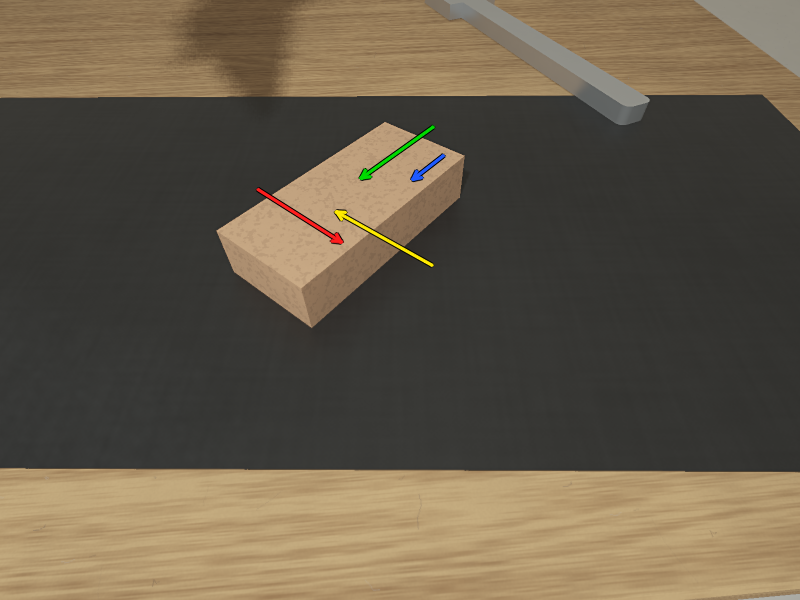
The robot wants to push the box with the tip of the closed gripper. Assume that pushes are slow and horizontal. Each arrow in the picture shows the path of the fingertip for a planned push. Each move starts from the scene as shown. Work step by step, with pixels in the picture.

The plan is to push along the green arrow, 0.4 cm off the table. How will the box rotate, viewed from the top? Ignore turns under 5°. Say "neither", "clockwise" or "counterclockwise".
Center of mass: (352, 211)
Path: (433, 127) to (361, 178)
Looking along the push, its line passes 2.6 cm right of the center of mass.
Pushing on the right turns it counterclockwise.
Answer: counterclockwise

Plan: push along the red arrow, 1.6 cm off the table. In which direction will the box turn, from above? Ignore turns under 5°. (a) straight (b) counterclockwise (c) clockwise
Center of mass: (352, 211)
Path: (258, 189) to (341, 241)
Looking along the push, its line passes 2.1 cm right of the center of mass.
Pushing on the right turns it counterclockwise.
Answer: b
